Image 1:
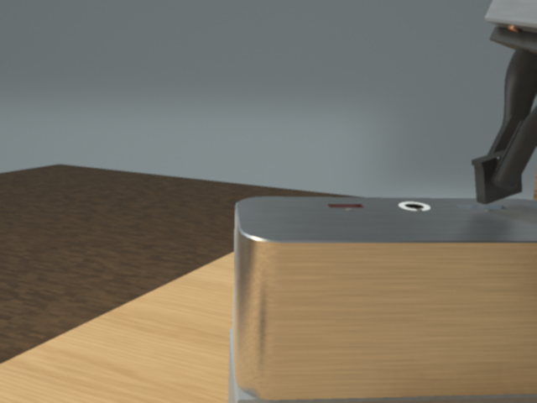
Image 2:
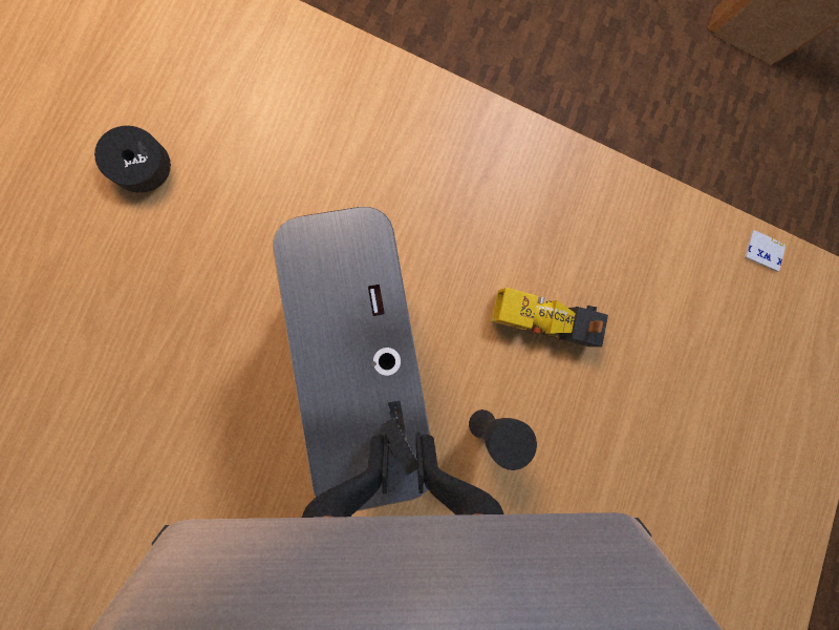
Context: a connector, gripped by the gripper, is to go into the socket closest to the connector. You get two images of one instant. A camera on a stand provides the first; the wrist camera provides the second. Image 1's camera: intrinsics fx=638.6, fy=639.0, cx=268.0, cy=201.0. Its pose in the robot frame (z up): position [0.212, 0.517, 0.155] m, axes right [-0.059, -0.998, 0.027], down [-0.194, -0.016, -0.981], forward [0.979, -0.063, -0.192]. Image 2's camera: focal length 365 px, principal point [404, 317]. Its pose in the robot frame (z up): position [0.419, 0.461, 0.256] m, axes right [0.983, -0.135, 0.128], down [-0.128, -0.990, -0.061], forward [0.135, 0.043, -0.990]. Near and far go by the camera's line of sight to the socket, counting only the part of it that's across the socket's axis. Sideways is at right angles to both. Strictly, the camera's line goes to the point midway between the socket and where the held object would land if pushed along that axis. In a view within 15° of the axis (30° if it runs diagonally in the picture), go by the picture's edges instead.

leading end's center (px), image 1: [499, 197]
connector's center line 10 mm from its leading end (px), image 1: [498, 170]
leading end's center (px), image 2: [400, 441]
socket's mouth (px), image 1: [481, 206]
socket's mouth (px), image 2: [397, 423]

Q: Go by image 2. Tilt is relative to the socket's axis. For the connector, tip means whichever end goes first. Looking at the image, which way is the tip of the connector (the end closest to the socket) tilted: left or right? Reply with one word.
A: right

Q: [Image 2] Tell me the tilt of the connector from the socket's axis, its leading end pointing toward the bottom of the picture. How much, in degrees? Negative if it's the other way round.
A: +11

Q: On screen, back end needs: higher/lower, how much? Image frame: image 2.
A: Lower, 11°
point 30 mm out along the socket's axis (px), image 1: [492, 123]

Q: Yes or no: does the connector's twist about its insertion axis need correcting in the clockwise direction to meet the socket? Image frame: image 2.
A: Yes

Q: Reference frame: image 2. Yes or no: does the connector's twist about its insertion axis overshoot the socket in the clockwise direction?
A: No
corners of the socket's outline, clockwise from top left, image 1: [455, 204], [501, 205], [508, 208], [460, 208]
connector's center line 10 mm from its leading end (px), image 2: [400, 444]

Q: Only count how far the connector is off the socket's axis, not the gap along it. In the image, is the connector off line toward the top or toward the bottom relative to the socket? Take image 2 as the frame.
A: Toward the bottom

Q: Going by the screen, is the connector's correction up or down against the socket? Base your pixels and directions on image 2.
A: The correction is up on the screen.
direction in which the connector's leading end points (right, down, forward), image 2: [-0.01, 0.24, 0.97]

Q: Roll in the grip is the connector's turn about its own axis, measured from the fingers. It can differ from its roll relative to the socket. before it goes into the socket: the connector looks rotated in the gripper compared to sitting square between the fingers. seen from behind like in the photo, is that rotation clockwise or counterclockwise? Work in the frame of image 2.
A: counterclockwise

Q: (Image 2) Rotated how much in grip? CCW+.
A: +29°
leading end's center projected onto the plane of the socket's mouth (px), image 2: [400, 439]
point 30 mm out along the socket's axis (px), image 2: [400, 446]
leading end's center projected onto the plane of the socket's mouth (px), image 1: [498, 207]
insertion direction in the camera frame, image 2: [-0.05, 0.05, 1.00]
